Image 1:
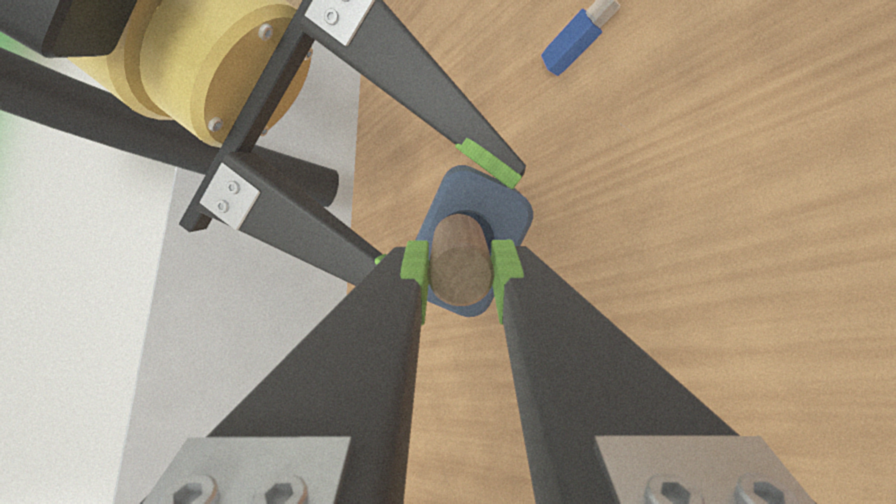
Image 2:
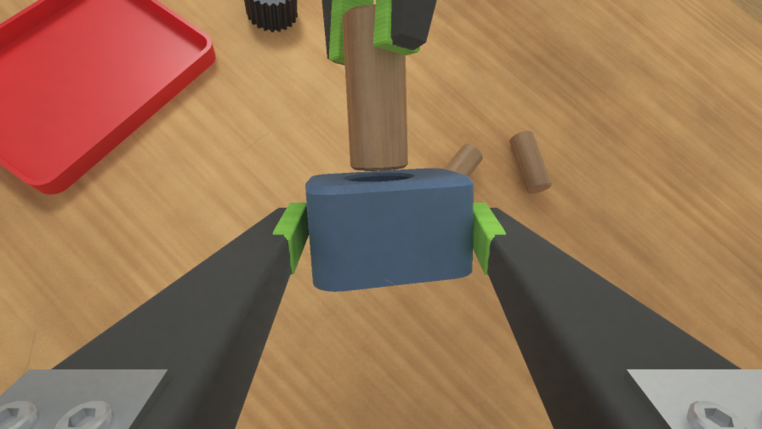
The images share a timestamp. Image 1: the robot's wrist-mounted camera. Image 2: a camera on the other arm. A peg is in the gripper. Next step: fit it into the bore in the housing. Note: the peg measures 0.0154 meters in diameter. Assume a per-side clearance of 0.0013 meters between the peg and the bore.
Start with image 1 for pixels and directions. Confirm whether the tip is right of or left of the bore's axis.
Left
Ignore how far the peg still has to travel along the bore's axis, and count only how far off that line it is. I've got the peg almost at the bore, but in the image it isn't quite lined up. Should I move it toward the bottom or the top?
bottom
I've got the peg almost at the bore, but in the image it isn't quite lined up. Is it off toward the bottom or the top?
top
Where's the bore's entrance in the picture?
(465, 240)
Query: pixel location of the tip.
(458, 238)
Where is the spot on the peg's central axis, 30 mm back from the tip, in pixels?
(460, 266)
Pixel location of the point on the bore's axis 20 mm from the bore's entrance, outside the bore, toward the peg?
(468, 257)
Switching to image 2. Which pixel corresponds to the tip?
(379, 168)
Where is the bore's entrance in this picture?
(378, 176)
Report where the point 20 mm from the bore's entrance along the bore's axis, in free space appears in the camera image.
(376, 101)
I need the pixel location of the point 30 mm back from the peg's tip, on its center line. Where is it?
(374, 47)
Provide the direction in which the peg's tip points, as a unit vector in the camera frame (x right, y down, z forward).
[0.04, 0.98, 0.22]
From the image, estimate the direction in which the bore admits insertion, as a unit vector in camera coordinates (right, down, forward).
[0.04, 0.98, 0.22]
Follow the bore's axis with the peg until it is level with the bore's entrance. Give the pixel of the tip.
(379, 178)
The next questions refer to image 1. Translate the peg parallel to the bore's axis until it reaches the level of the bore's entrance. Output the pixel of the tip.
(458, 236)
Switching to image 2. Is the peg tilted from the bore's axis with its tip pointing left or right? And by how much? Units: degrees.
0°
